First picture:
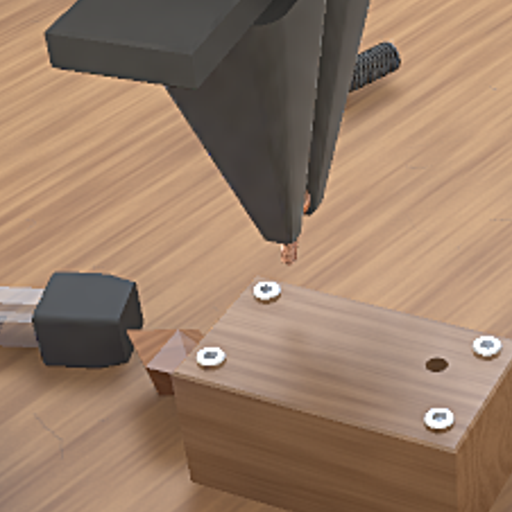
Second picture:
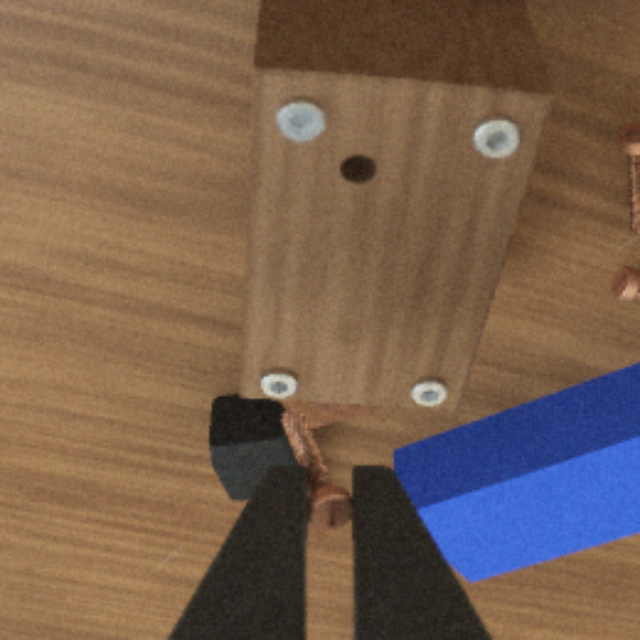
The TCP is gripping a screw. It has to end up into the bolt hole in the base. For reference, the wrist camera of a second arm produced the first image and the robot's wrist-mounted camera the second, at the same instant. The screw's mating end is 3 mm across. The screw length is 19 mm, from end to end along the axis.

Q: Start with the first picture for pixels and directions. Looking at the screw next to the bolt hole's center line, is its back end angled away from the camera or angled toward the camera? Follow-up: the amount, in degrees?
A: Toward, 21 degrees

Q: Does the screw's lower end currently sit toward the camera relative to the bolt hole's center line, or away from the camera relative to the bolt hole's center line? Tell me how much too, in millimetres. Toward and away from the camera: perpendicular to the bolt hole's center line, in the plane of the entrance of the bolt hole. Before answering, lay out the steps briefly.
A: The first picture: tip at (288, 258), bolt hole at (436, 364)
The second picture: tip at (292, 416), bolt hole at (358, 169)
Let g be the gap along the axis, d the offset away from the first picture's camera, and s the offset to the right in the first picture
s ≈ -25.5 mm
In the first picture it looks 20.7 mm out along the axis: 0.77 g + 0.63 d + 0.04 s = 20.7
In the second picture it looks -9.5 mm across the axis (right is positive): -0.93 d - 0.35 s = -9.5
Solving: g = 12.0 mm, d = 19.8 mm
Answer: Away, 19.8 mm

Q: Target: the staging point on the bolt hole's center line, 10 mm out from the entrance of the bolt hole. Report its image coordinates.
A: (435, 321)

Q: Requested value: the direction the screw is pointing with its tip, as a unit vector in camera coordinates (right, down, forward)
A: [-0.13, 0.43, 0.90]

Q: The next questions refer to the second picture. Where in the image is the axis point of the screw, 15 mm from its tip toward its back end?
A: (322, 491)

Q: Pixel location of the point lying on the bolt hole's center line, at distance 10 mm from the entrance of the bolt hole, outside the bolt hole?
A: (360, 227)

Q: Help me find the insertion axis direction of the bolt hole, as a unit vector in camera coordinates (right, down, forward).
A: [0.00, -0.82, 0.58]

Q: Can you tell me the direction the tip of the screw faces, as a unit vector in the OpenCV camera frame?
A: [-0.27, -0.61, 0.75]

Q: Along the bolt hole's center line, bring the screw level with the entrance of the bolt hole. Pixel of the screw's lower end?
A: (294, 348)

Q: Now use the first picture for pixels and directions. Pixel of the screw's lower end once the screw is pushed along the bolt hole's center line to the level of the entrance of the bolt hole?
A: (294, 308)
